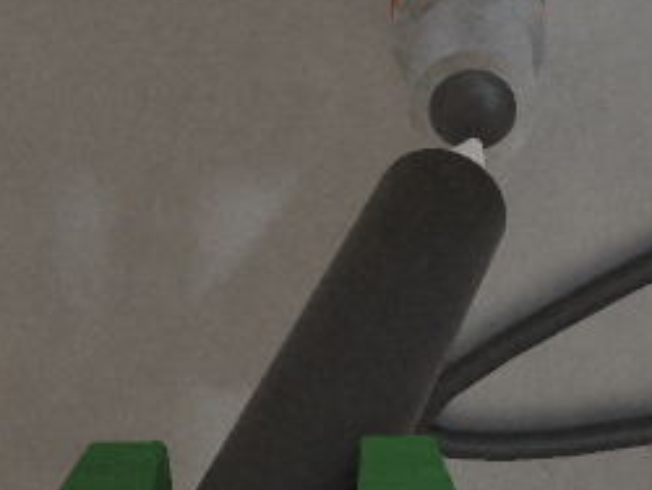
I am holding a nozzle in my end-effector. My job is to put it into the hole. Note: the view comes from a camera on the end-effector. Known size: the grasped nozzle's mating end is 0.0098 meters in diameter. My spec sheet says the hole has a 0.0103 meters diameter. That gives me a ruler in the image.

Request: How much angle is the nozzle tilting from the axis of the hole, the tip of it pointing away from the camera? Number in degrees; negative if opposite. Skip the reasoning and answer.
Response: 1
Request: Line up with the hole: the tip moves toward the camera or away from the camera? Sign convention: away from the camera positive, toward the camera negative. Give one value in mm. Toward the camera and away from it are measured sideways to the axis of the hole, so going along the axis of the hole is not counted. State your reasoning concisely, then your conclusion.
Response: Tip at (474, 146), hole at (472, 110)
Gap along the axis ≈ 5.1 mm
Pushed straight in, it lands at (473, 126)
Its miss has a component of 16.5 px away from the camera
Scale that way ≈ 7.9 px/mm
Offset = 16.5 / 7.9 = 2.1 mm
So: -2.1
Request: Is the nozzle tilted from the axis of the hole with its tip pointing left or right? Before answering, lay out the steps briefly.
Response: Tip at (474, 146)
50 mm back along its center line: (356, 370)
If it were straight, that would be at (486, 380)
The difference has a component of 129.5 px left
At about 10.56 px/mm, that's 129.5 / 10.56 = 12.3 mm
Its back end leans asin(12.3 / 50) = 14° that way, so its tip points right
So: Right
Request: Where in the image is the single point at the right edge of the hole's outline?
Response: (516, 108)
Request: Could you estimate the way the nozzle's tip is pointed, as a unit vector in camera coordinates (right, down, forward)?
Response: [0.23, -0.56, 0.80]
